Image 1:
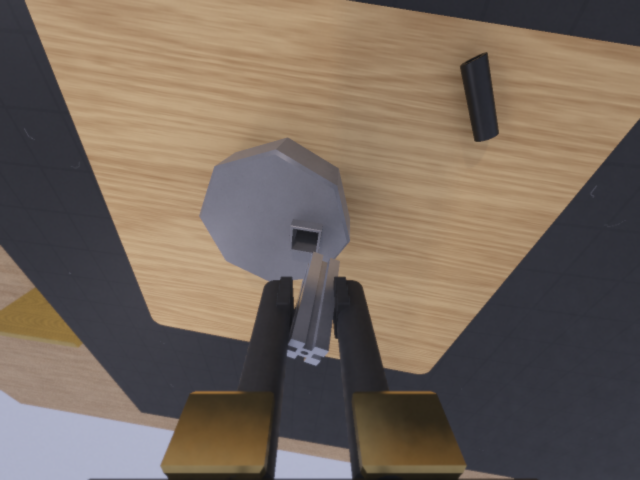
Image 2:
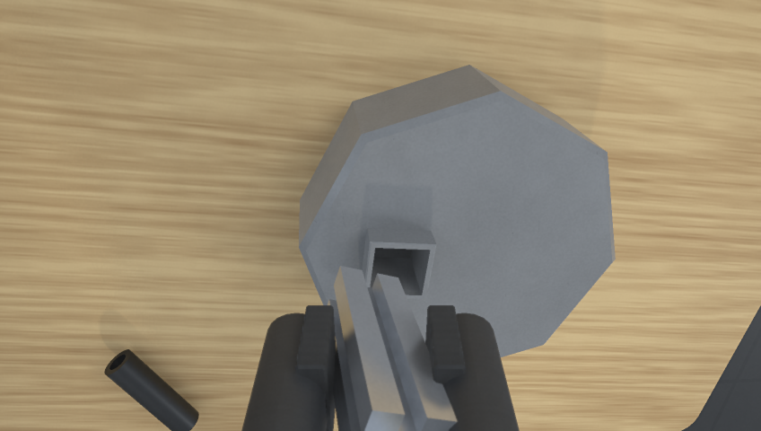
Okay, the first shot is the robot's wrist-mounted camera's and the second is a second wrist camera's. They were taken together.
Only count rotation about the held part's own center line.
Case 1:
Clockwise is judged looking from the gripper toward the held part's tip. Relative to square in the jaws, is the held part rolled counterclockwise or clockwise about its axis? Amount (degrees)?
Clockwise, 18°
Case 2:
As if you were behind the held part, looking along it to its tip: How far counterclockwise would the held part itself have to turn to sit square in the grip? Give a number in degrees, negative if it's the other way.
18
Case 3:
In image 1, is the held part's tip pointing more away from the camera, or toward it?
Away
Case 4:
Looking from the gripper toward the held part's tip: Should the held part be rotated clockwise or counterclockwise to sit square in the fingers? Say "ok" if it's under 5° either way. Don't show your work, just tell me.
Counterclockwise
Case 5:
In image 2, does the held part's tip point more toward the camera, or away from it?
Away
